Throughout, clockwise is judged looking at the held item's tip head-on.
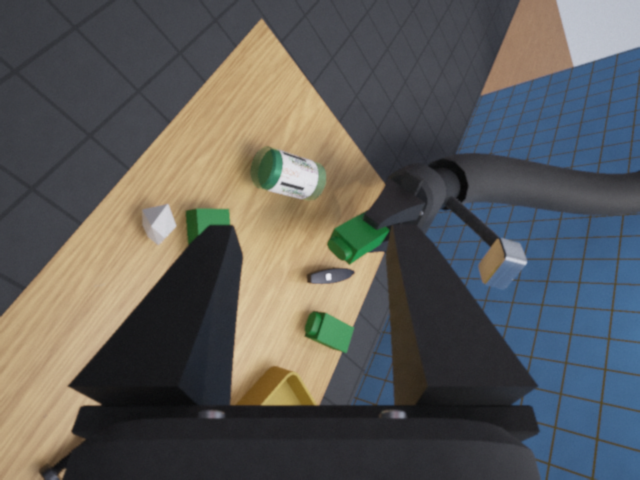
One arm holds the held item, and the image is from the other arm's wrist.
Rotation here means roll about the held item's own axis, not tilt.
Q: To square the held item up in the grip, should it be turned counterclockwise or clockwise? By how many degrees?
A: 6° counterclockwise
